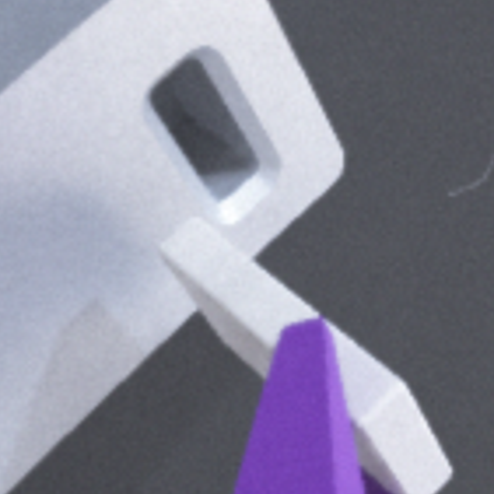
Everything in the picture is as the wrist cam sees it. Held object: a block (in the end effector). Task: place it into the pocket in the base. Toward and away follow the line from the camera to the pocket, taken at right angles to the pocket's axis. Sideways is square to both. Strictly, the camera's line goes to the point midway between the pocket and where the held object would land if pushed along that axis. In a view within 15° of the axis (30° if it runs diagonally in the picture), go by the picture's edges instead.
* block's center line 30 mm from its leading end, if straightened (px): [377, 424]
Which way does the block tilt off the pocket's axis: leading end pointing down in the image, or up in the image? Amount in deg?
0.0°
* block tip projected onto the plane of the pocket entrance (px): [165, 242]
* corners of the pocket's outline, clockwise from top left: [152, 101], [204, 56], [272, 173], [227, 214]
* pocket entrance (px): [215, 139]
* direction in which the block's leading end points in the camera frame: [-0.65, -0.50, 0.57]
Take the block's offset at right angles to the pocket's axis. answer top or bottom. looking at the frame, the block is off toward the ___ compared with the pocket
bottom
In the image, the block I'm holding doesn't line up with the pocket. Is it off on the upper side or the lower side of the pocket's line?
lower
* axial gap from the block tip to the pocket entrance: 10 mm
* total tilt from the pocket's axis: 0.0°
